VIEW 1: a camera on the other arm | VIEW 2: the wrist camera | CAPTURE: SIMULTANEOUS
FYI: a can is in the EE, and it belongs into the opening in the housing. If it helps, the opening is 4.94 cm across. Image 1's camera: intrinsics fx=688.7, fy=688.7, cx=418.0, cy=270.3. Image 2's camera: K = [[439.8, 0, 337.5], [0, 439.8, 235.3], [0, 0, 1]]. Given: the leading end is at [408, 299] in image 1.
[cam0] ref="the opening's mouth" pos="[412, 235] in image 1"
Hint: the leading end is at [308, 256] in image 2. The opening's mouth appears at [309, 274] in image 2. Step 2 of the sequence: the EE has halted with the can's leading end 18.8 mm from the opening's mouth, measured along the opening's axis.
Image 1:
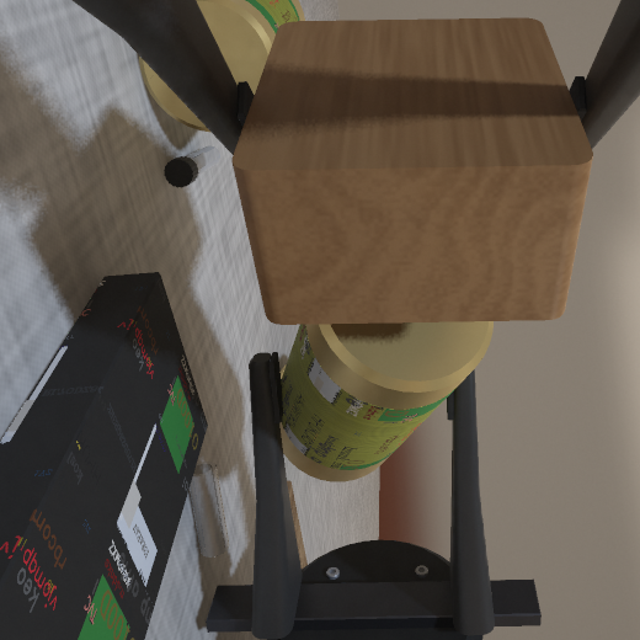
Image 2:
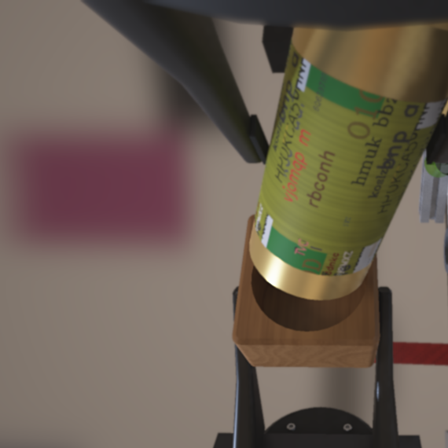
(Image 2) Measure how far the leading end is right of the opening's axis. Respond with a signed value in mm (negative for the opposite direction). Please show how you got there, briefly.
Leading end at [308, 256], opening at [309, 274]
Gap along the axis ≈ 18.8 mm
Pushed straight in, it lands at [311, 277]
Its miss has a component of 1.9 px right
Scale that way ≈ 2.37 px/mm
Offset = 1.9 / 2.37 = 0.8 mm
So: 0.8

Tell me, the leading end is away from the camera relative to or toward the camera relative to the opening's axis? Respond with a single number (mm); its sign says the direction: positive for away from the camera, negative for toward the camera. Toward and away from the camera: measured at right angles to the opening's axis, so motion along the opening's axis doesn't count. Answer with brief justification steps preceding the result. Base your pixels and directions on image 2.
Image 2: leading end at [308, 256], opening at [309, 274]
Image 1: leading end at [408, 299], opening at [412, 235]
Let g be the gap along the axis, d the offset away from image 2's camera, and s the offset to the right in image 2
s ≈ 0.8 mm
In image 2 it looks 6.9 mm out along the axis: 0.43 g + 0.9 d = 6.9
In image 1 it looks 15.4 mm out along the axis: 0.79 g - 0.61 d - 0.12 s = 15.4
Solving: g = 18.7 mm, d = -1.2 mm
So: -1.2

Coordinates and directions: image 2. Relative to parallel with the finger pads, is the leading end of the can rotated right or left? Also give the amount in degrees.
left, 17°

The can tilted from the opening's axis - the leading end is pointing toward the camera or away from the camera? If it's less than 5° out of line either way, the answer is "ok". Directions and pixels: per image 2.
toward
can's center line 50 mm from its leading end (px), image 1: [364, 372]
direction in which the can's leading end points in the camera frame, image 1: [0.28, -0.48, -0.83]
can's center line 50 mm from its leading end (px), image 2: [345, 145]
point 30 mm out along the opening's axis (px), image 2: [303, 239]
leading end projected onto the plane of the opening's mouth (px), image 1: [407, 239]
